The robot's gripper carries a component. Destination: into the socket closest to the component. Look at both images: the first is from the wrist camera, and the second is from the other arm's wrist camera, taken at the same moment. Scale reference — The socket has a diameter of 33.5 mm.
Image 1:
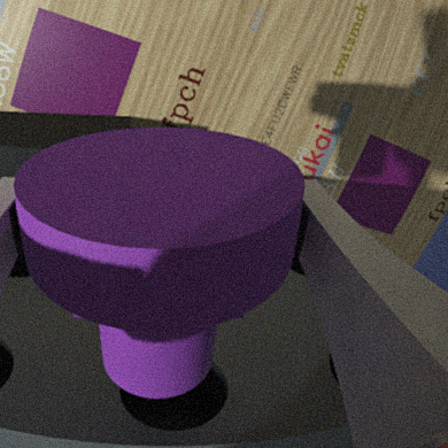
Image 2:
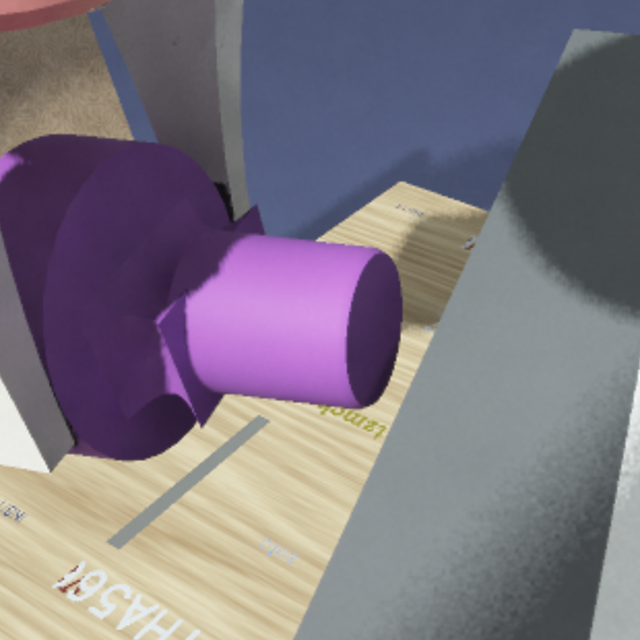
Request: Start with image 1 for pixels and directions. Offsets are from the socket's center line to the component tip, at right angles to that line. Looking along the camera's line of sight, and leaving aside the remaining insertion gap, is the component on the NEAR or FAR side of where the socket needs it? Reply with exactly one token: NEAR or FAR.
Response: NEAR
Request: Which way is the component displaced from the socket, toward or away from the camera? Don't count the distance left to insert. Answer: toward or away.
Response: toward
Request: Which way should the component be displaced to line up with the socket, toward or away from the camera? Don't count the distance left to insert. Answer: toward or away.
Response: away
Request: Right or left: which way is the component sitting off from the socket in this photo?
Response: left
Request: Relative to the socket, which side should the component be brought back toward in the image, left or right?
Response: Right
